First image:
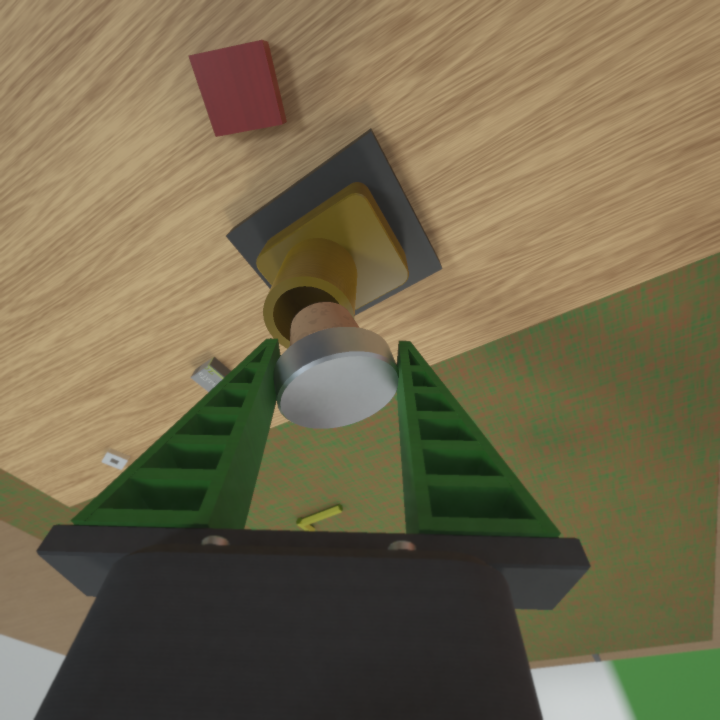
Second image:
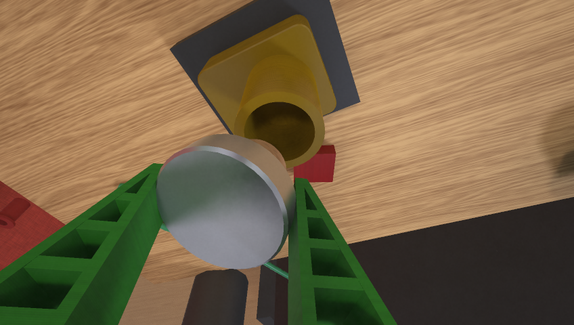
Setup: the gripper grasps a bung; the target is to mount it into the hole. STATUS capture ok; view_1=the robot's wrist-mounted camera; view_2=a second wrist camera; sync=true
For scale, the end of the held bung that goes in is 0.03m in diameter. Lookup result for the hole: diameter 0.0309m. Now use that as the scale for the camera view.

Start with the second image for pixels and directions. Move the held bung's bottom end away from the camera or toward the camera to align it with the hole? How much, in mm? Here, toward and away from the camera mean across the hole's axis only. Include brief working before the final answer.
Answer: The second image: leading end at (257, 167), hole at (279, 134)
The first image: leading end at (321, 325), hole at (308, 318)
Let g be the gap along the axis, d the offset away from the second image's camera, and s the offset to the right in the second image
s ≈ -7.8 mm
In the second image it looks 13.7 mm out along the axis: 0.55 g + 0.83 d + 0.05 s = 13.7
In the first image it looks 1.3 mm out along the axis: 0.53 g - 0.81 d + 0.26 s = 1.3
Solving: g = 16.0 mm, d = 6.4 mm
So: Toward, 6.4 mm
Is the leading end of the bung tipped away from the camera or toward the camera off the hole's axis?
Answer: Away
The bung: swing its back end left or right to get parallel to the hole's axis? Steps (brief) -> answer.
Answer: Leading end at (257, 167)
30 mm back along its center line: (223, 208)
If it were straight, that would be at (249, 229)
The difference has a component of 26.9 px left
At about 3.28 px/mm, that's 26.9 / 3.28 = 8.2 mm
Its back end leans asin(8.2 / 30) = 16° that way, so its leading end points right
So: Right
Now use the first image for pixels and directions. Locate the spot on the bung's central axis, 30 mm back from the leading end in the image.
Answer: (338, 387)
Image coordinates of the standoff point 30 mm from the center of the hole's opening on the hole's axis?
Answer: (297, 360)
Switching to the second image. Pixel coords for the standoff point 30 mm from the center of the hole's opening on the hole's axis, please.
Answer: (277, 182)
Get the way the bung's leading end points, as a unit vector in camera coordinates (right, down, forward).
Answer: [0.25, -0.39, 0.89]
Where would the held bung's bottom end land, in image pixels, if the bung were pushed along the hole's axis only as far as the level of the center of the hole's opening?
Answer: (260, 144)
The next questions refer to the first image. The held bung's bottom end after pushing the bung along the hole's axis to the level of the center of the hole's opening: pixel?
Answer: (325, 305)
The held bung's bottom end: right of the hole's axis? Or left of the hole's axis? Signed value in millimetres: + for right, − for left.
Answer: 5.8
